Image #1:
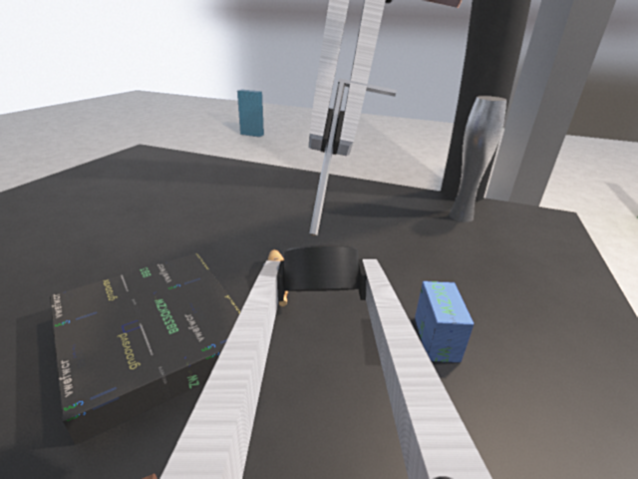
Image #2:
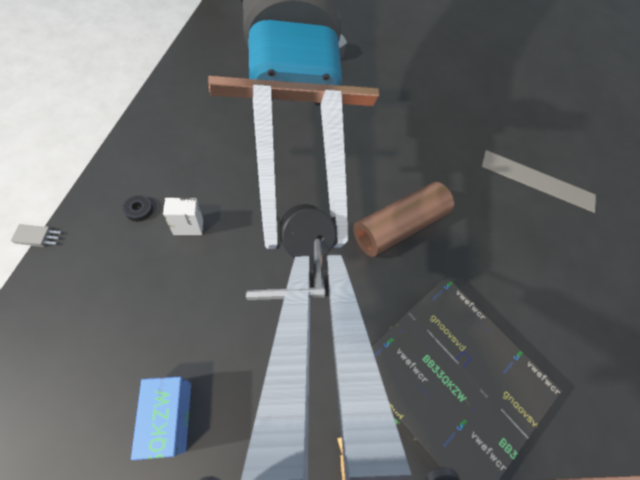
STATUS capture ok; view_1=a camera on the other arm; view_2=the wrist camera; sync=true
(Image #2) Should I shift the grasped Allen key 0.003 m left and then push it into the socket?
No. That move goes the wrong way. Tilt the grasped Allen key's back end 12° right, pivoting on its tip. Roll it 3° clockwise, as seen from its back end. Shift the grasped Allen key 0.003 m right. Then guide it straight in.

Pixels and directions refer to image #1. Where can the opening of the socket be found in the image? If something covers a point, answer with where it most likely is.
(306, 251)

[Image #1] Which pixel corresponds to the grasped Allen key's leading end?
(313, 234)

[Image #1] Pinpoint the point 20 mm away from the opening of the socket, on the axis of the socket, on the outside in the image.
(305, 204)

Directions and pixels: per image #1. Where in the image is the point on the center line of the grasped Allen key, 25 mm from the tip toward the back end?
(323, 178)

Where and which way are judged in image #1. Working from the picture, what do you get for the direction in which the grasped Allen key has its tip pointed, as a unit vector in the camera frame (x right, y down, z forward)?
[-0.18, 0.97, -0.17]

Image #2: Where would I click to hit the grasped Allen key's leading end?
(317, 241)

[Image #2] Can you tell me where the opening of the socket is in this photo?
(320, 238)

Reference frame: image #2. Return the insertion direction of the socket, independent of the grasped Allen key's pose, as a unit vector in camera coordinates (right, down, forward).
[-0.22, -0.24, 0.94]

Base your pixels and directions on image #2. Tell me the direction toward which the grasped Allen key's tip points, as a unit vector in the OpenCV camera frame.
[-0.02, -0.24, 0.97]

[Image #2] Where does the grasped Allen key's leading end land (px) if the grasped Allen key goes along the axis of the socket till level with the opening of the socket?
(314, 238)

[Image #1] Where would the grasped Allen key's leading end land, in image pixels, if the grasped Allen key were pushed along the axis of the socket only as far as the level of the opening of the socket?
(313, 251)

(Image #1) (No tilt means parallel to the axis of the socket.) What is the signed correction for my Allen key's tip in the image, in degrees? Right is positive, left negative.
12°

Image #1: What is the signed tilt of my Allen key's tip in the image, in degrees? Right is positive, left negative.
-12°

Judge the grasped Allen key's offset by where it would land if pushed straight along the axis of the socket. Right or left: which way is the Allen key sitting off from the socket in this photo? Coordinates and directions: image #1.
right

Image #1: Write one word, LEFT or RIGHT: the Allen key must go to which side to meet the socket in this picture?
LEFT
